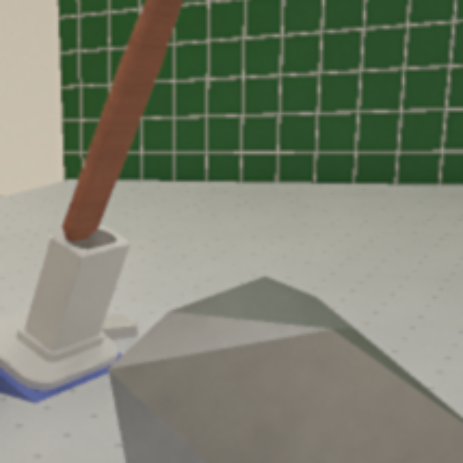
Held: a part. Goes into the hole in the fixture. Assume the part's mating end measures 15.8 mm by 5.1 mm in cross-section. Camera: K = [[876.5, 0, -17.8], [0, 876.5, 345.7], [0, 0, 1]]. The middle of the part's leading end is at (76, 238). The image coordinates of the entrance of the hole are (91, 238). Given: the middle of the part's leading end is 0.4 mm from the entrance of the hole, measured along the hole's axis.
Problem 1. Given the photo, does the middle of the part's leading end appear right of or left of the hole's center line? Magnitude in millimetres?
4.7 mm left

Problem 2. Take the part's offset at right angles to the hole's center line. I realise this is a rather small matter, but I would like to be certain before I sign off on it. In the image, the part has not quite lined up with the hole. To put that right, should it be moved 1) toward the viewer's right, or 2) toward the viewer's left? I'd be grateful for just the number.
1

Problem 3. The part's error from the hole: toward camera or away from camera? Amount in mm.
Toward camera, 3.7 mm.

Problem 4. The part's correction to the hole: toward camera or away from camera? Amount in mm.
Away from camera, 3.7 mm.

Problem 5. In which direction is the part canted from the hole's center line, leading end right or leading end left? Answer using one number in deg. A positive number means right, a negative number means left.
-3

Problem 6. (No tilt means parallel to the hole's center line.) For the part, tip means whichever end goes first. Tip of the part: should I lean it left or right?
Right.

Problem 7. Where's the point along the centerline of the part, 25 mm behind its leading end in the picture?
(103, 165)

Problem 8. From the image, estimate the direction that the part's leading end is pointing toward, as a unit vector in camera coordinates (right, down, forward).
[-0.27, 0.81, 0.52]

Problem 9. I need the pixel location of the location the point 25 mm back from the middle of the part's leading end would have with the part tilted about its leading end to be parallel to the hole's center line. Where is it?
(98, 164)

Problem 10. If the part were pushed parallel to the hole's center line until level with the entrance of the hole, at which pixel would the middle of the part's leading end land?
(76, 239)

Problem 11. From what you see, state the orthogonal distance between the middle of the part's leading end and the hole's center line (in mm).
6.0
